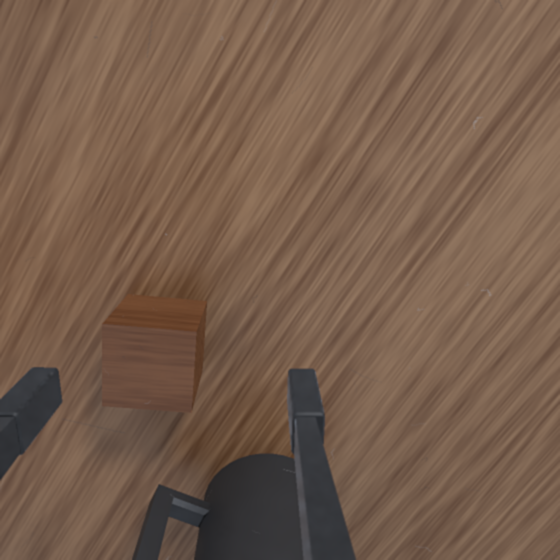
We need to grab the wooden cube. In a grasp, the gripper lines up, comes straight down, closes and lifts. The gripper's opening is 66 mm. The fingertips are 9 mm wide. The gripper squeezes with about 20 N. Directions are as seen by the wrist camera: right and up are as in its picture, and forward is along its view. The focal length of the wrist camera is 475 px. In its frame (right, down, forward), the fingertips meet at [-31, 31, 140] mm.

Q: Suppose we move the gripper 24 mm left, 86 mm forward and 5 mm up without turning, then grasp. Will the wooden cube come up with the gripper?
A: Yes.

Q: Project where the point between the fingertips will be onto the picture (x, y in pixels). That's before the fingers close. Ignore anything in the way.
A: [164, 336]

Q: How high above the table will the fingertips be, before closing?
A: 11 mm
